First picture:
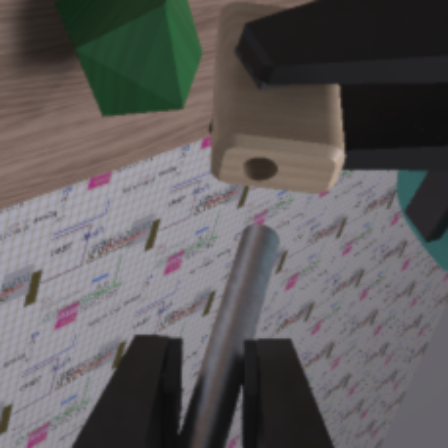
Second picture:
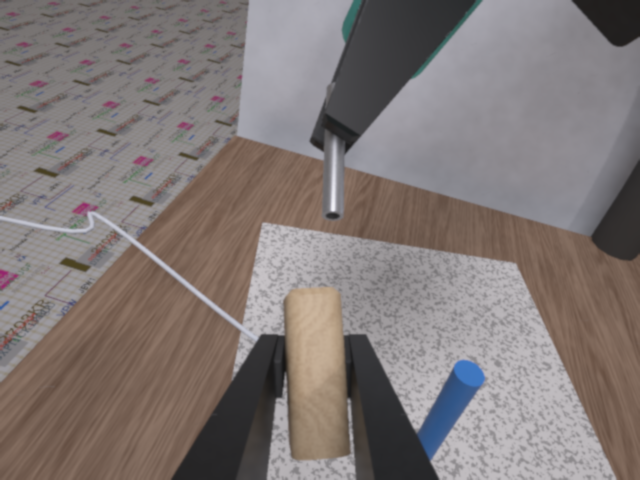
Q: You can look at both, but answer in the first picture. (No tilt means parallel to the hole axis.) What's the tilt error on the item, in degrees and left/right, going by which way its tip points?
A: 11.7° right
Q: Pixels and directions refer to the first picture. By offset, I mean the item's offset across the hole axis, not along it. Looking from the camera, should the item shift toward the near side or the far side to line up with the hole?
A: Far side
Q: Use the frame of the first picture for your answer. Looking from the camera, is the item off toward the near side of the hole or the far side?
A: Near side
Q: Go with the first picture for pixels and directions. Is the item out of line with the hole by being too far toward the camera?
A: Yes
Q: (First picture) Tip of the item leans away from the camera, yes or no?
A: Yes
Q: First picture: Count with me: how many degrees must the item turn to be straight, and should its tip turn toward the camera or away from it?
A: 8.8 degrees, toward the camera.
